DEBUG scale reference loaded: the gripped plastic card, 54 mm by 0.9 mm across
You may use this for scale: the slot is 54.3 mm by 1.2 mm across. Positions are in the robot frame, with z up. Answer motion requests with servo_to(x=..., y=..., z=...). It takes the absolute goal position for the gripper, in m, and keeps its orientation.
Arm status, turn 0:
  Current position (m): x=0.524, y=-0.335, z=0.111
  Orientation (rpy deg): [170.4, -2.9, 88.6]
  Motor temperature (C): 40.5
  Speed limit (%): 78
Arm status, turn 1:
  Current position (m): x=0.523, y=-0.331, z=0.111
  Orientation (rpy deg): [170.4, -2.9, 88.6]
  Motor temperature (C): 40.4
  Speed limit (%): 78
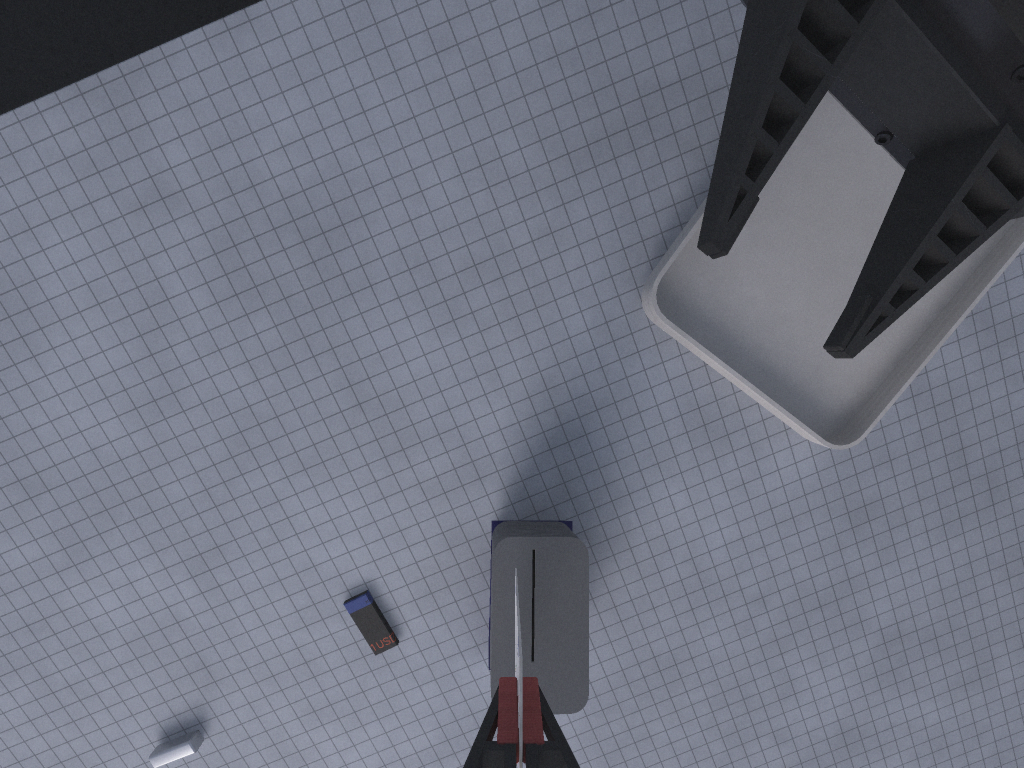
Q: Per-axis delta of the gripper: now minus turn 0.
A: x=-0.001, y=0.004, z=0.000
